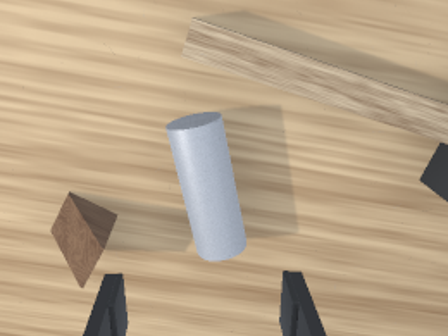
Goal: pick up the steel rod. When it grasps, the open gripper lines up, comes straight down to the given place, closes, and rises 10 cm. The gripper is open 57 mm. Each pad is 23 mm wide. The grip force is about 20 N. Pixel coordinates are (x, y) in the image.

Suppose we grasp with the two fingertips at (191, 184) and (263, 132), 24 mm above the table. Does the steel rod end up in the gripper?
No
